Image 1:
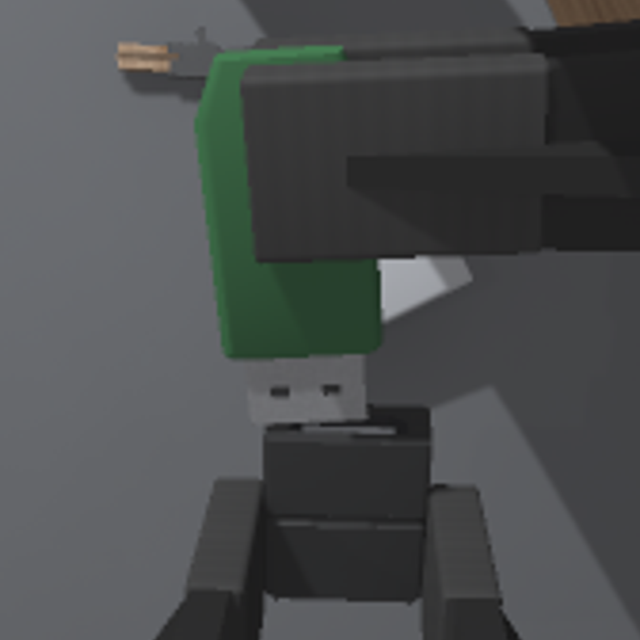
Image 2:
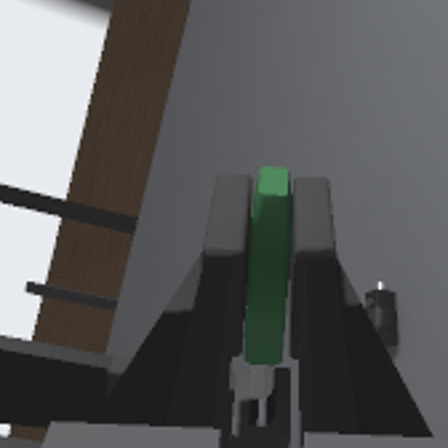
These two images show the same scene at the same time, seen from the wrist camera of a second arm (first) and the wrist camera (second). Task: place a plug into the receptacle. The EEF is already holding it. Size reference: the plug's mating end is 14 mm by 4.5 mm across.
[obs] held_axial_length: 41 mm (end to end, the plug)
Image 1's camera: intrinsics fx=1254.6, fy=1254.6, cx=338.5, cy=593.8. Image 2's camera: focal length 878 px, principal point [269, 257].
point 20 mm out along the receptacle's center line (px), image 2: [266, 313]
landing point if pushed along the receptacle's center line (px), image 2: [261, 383]
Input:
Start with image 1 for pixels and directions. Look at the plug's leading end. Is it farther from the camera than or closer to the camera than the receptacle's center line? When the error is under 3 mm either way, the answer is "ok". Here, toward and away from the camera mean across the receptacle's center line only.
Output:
ok
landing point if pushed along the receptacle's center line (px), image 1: [309, 423]
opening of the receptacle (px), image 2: [262, 399]
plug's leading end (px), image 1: [309, 415]
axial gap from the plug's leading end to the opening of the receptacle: 1 mm
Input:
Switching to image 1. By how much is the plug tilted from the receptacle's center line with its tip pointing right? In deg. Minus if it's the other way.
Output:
+5
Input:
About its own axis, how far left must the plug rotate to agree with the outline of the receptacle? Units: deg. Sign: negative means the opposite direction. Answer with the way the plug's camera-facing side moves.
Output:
0
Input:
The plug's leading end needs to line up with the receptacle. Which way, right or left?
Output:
right
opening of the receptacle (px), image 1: [348, 423]
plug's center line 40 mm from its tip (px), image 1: [279, 67]
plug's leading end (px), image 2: [261, 379]
